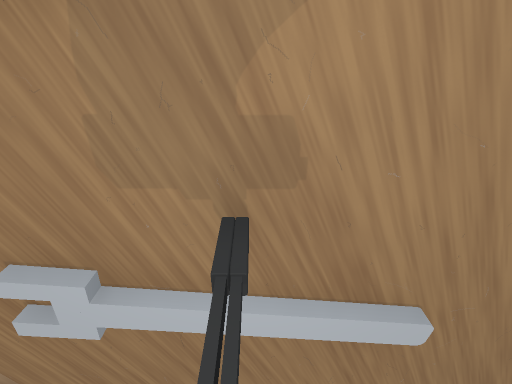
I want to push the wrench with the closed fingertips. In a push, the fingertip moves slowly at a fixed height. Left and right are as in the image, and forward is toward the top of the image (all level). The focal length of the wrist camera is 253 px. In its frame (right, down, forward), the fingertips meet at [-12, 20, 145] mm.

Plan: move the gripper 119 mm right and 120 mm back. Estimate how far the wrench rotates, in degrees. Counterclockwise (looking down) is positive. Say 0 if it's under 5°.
-12
